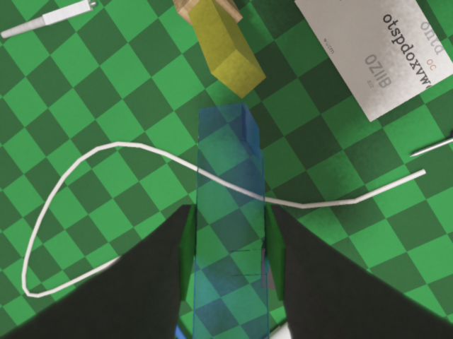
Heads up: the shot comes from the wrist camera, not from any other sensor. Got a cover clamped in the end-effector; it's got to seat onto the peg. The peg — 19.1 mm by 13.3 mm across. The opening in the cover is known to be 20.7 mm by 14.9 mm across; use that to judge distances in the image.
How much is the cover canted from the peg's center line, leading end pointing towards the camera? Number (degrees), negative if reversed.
19

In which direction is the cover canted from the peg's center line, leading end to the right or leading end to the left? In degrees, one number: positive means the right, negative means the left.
20

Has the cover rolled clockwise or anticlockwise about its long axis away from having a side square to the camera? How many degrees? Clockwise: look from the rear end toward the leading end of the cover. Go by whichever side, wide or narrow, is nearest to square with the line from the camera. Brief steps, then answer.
Across its leading end, its midline runs from [208, 122] to [252, 116]
Square to the camera, that would run from [207, 119] to [253, 119]
So it's rolled about 17° anticlockwise
So: 17° anticlockwise

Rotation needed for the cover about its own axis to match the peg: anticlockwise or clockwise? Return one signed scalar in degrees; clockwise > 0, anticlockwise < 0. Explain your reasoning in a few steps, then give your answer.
Across its leading end, its midline runs from [208, 122] to [252, 116]
Matched to the peg, that would run from [212, 125] to [248, 112]
So it's rolled about 22° clockwise
So: -22

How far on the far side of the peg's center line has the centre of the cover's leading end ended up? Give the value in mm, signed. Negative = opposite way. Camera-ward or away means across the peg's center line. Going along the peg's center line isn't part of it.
8.2

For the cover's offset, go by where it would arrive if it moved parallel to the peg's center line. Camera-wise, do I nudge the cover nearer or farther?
nearer

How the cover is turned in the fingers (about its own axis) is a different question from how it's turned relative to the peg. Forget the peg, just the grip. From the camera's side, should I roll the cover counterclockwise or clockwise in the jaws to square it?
clockwise

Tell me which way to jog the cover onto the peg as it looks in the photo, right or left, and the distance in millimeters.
Right, 10.0 millimeters

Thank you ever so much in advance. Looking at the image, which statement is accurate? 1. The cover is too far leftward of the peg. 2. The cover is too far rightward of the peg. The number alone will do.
1
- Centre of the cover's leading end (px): [230, 119]
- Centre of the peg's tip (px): [239, 75]
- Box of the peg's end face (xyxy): [211, 49, 266, 98]
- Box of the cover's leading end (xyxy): [198, 101, 259, 134]
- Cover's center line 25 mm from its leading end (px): [230, 179]
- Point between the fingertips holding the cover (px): [230, 224]
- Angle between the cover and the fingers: 58°
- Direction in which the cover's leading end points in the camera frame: [0.00, -0.94, 0.35]

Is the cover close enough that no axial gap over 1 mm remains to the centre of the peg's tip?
No
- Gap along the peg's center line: 12.7 mm
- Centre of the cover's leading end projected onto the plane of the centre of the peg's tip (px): [222, 100]
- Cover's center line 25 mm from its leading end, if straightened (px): [247, 162]
